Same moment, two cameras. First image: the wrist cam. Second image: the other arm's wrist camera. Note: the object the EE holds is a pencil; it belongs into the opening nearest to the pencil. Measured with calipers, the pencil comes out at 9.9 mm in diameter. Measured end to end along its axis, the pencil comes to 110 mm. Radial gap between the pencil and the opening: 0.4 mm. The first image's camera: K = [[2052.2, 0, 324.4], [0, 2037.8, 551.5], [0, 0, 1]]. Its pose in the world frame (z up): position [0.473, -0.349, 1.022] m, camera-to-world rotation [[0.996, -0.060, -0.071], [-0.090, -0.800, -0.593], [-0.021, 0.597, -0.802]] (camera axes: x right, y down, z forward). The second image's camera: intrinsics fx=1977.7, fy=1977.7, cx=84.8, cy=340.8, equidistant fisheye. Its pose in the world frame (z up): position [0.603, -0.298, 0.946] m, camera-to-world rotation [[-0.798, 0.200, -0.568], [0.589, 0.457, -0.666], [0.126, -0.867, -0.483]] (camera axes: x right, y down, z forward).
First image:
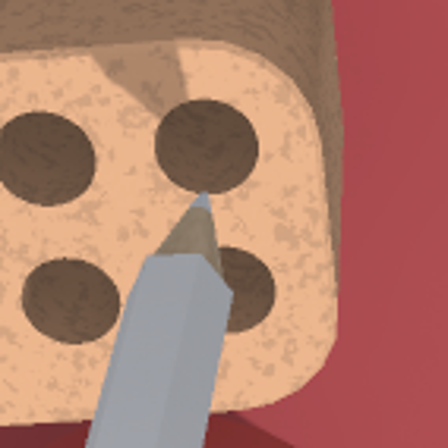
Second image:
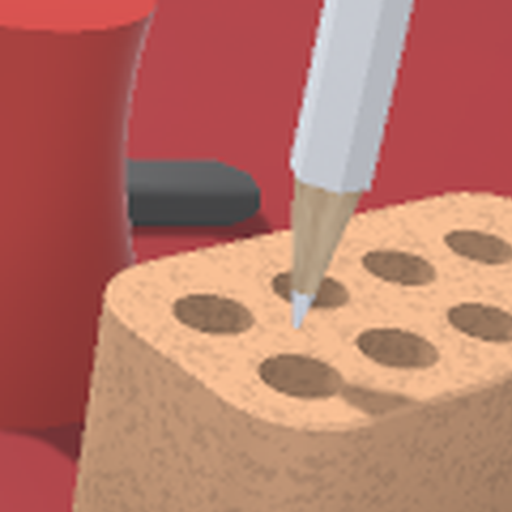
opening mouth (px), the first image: (206, 147)
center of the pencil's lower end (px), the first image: (204, 196)
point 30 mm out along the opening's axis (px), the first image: (183, 293)
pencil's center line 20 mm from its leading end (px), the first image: (179, 297)
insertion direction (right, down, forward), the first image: [0.02, -0.60, 0.80]
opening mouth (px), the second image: (301, 376)
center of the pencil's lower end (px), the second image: (295, 326)
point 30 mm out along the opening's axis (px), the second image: (347, 148)
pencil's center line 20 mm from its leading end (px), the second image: (330, 173)
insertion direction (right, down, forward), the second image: [-0.13, 0.87, 0.48]
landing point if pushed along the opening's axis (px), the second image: (287, 365)
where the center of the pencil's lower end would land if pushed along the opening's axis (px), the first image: (207, 172)

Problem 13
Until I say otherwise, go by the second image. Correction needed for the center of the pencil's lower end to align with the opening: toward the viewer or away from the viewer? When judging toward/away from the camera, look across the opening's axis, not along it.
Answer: toward

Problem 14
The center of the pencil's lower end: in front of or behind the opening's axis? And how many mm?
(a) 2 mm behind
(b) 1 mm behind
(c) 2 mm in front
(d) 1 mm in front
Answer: a

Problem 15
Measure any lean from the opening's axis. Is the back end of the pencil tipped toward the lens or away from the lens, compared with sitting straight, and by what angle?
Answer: Away from the lens, 2°

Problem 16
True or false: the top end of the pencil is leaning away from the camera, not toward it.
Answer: True

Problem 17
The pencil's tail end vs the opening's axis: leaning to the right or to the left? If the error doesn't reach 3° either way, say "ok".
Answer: ok

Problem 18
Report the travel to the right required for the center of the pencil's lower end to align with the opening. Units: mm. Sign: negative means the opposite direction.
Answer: 2
